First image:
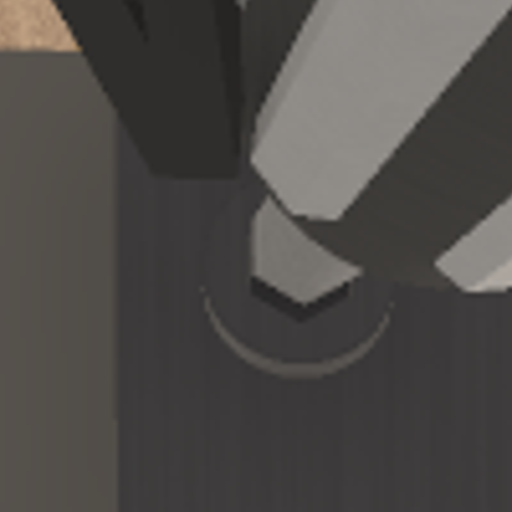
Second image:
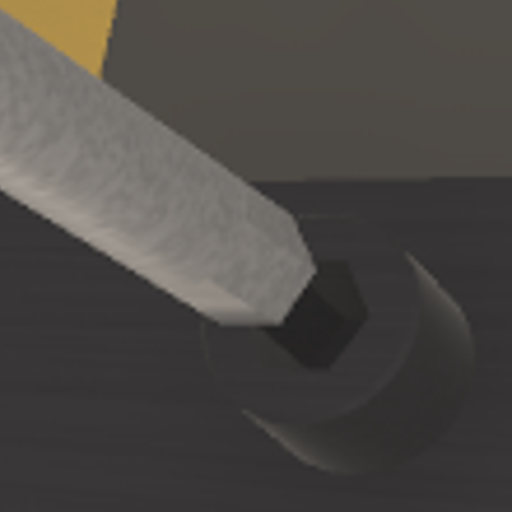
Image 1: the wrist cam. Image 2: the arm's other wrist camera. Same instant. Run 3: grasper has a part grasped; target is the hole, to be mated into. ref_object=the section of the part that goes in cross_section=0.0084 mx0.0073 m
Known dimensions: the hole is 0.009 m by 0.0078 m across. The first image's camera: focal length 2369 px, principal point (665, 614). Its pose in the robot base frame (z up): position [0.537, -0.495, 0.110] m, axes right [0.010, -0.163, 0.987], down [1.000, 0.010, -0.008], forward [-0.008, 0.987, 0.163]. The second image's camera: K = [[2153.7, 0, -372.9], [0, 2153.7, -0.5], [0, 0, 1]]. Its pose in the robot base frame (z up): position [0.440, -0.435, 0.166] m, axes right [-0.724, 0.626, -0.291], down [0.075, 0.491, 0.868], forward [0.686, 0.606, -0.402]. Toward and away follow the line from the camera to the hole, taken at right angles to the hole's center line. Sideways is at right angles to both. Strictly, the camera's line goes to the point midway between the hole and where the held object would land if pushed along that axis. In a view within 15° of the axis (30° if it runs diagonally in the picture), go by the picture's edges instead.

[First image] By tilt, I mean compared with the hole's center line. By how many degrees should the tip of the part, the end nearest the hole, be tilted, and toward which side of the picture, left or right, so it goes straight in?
7° to the right
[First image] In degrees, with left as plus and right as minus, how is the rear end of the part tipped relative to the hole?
-7°
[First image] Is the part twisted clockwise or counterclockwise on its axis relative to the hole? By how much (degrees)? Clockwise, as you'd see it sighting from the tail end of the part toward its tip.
0°
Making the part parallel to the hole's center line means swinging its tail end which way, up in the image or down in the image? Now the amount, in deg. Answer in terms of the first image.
0°
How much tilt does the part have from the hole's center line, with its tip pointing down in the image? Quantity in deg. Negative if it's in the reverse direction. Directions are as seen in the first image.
0
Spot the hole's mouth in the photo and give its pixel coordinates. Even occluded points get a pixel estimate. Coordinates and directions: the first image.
(300, 265)
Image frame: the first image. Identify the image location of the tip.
(302, 249)
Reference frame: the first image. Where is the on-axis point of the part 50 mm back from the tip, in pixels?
(421, 100)
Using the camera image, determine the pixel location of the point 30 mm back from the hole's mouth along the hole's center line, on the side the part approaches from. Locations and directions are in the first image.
(305, 194)
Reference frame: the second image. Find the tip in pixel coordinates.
(258, 271)
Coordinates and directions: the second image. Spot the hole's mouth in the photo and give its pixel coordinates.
(305, 314)
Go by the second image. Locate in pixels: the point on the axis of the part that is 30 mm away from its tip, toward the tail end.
(11, 108)
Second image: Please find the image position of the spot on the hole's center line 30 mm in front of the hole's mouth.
(82, 108)
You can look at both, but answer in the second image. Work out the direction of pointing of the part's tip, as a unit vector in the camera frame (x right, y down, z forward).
[0.65, 0.39, 0.65]
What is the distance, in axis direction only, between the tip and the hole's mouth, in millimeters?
7 mm
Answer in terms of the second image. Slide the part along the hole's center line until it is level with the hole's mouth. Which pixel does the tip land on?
(306, 315)
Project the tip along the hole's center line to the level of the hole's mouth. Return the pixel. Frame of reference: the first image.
(301, 264)
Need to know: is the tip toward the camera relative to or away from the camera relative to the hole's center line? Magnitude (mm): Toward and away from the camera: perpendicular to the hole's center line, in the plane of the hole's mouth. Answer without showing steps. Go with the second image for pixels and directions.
0 mm
